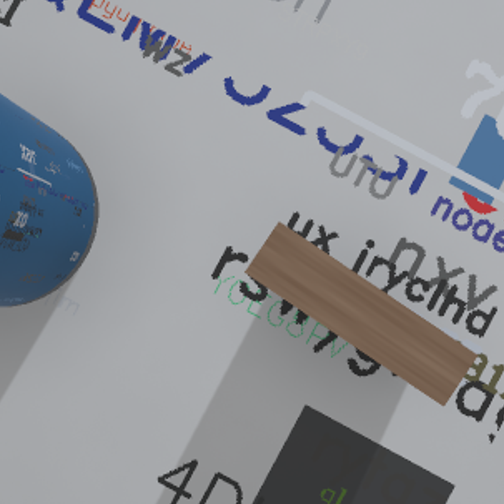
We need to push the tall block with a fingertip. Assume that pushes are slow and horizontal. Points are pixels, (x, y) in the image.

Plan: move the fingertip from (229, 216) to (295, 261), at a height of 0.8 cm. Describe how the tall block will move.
It slides along with almost no turn.
